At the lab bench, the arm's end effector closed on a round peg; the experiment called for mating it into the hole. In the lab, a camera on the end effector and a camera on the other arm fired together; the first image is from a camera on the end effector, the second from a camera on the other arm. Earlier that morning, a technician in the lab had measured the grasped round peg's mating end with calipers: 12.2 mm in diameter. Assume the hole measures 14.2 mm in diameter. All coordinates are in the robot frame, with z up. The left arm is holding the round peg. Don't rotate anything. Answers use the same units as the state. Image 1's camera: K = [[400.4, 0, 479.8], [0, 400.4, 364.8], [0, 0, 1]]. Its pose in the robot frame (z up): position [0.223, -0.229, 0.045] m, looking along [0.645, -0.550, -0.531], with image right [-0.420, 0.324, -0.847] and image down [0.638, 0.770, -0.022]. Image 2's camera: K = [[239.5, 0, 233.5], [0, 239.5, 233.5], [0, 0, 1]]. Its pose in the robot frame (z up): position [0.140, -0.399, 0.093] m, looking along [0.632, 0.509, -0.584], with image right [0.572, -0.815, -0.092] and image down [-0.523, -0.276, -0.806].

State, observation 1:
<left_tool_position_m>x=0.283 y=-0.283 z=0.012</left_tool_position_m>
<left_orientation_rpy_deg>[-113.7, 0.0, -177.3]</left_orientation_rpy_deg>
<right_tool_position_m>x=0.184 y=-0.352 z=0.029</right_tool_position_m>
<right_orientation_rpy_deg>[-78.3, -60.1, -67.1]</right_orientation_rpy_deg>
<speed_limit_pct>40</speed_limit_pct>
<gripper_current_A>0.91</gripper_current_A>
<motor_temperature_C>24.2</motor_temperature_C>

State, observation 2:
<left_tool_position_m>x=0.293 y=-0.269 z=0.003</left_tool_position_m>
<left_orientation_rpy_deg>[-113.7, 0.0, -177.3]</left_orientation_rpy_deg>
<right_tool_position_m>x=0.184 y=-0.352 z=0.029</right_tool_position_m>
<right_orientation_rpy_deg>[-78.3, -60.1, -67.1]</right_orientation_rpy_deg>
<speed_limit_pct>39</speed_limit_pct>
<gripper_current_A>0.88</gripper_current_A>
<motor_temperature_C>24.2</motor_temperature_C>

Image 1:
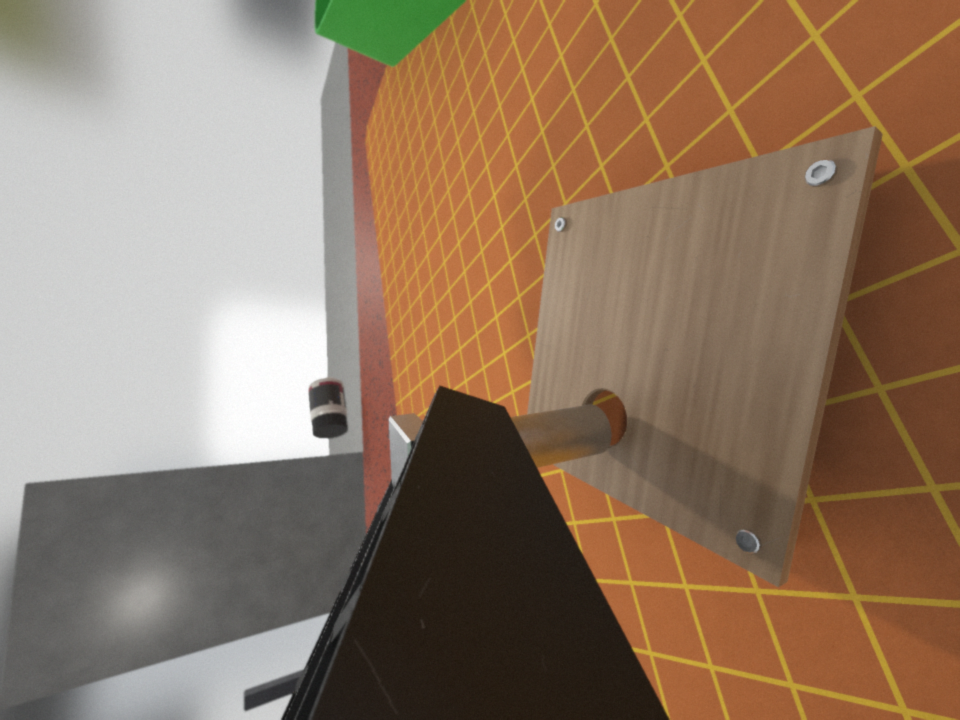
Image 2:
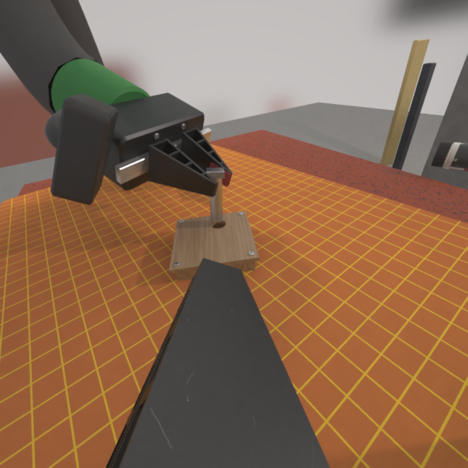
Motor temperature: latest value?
24.2 C

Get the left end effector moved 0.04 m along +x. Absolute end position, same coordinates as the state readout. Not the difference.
x=0.333 y=-0.269 z=0.003
